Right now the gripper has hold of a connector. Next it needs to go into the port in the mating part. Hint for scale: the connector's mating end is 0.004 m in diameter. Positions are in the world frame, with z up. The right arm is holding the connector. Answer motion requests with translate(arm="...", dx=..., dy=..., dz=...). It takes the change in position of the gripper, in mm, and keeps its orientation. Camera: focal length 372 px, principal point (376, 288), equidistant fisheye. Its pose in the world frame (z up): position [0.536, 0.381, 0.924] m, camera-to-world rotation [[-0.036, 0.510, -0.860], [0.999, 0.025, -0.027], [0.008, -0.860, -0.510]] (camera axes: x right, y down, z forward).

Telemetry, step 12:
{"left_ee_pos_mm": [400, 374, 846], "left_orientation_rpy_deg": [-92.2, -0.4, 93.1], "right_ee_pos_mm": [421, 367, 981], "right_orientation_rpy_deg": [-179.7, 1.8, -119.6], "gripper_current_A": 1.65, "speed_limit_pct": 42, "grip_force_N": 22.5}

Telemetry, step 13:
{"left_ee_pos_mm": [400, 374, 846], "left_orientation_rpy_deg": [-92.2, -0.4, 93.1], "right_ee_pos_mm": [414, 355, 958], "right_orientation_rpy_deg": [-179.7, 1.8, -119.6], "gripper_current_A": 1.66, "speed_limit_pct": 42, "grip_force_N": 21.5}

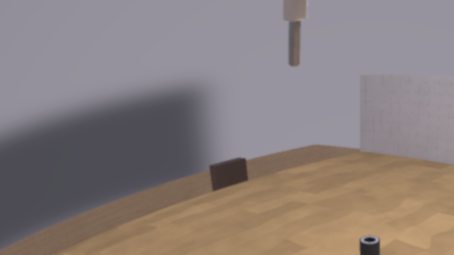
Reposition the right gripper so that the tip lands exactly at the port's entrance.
translate(arm="right", dx=6, dy=27, dz=-65)
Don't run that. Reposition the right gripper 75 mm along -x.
translate(arm="right", dx=-75, dy=0, dz=0)
